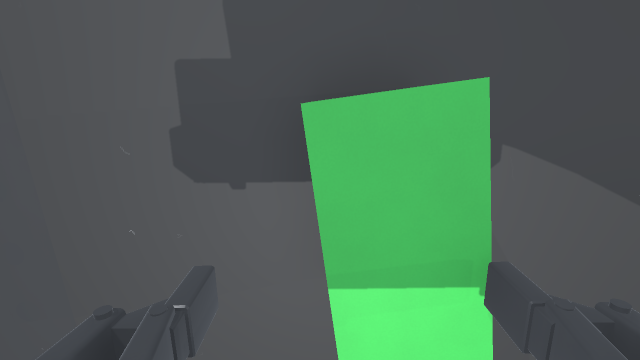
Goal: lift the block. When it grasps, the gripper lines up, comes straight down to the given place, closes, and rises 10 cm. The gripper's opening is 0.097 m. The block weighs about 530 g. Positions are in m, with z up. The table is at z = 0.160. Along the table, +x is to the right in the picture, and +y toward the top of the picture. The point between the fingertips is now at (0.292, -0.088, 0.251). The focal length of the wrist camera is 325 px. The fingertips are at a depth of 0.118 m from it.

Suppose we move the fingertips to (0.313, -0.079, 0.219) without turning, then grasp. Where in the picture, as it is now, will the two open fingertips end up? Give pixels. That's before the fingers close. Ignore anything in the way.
(283, 230) and (498, 227)

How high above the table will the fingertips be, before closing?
0.059 m

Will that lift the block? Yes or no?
Yes

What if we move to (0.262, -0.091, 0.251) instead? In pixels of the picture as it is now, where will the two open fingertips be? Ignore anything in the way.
(135, 292) and (401, 289)

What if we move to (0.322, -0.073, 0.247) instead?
(300, 243) and (570, 240)

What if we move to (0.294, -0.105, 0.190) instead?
(256, 254) and (431, 251)

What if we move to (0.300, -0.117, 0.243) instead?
(247, 339) and (486, 336)
